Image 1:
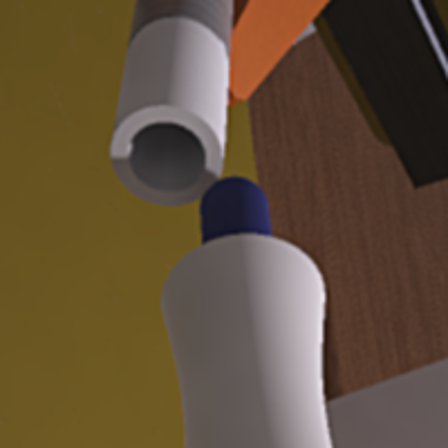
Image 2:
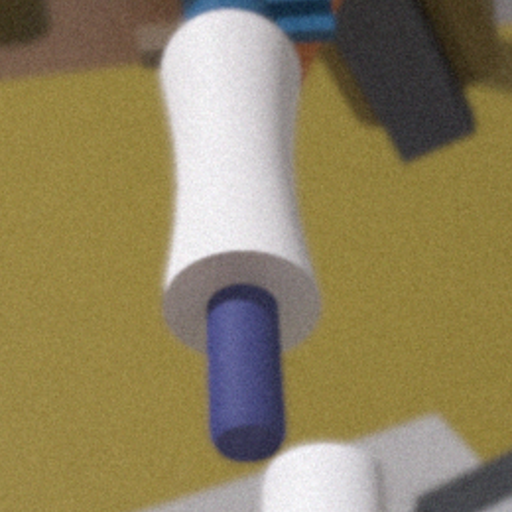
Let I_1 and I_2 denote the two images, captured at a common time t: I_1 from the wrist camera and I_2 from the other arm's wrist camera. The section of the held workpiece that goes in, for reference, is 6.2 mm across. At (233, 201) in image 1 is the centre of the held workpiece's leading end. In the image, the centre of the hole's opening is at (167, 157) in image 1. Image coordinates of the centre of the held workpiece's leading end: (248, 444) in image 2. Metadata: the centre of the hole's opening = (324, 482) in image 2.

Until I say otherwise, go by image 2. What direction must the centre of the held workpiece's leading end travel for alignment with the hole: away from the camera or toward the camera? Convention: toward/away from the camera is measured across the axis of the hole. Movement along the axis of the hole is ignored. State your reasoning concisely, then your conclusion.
Image 2: tip at (248, 444), hole at (324, 482)
Image 1: tip at (233, 201), hole at (167, 157)
Let g be the gap along the axis, d the offset away from image 2's camera, and s the offset to the right in image 2
s ≈ -6.1 mm
In image 2 it looks 3.2 mm out along the axis: 0.81 g - 0.59 d - 0.03 s = 3.2
In image 1 it looks 2.8 mm out along the axis: 0.56 g + 0.56 d - 0.61 s = 2.8
Solving: g = 1.5 mm, d = -3.1 mm
Answer: Away
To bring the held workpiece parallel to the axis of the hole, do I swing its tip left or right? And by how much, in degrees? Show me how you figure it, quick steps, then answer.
Tip at (248, 444)
50 mm back along its center line: (229, 29)
If it were straight, that would be at (255, 64)
The difference has a component of 24.1 px left
At about 9.76 px/mm, that's 24.1 / 9.76 = 2.5 mm
Its rear end leans asin(2.5 / 50) = 3° that way, so its tip points right
Answer: 3° left
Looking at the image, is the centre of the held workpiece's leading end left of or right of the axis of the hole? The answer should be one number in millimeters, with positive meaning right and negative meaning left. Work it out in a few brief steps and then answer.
Tip at (248, 444), hole at (324, 482)
Gap along the axis ≈ 1.5 mm
Pushed straight in, it lands at (248, 459)
Its miss has a component of 75.7 px left
Scale that way ≈ 12.47 px/mm
Offset = 75.7 / 12.47 = 6.1 mm
Answer: -6.1
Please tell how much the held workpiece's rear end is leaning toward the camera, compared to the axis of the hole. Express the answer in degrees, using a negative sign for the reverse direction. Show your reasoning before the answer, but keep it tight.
Tip at (248, 444)
50 mm back along its center line: (229, 29)
If it were straight, that would be at (255, 64)
The difference has a component of 36.7 px toward the camera
At about 9.7 px/mm, that's 36.7 / 9.7 = 3.8 mm
Its rear end leans asin(3.8 / 50) = 4° that way, so its tip points away from the camera
Answer: +4
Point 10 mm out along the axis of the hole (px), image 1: (159, 228)
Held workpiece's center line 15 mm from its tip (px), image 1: (244, 312)
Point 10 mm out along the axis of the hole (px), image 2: (321, 389)
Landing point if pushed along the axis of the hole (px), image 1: (233, 191)
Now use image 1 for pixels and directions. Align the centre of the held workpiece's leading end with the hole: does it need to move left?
Yes
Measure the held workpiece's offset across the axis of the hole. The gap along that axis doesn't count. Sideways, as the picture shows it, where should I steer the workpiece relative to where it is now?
Further left
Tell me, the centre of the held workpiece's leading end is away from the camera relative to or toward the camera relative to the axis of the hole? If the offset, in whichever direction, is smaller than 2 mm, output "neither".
Away
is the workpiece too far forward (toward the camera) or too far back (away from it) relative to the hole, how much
too far back, 2.7 mm
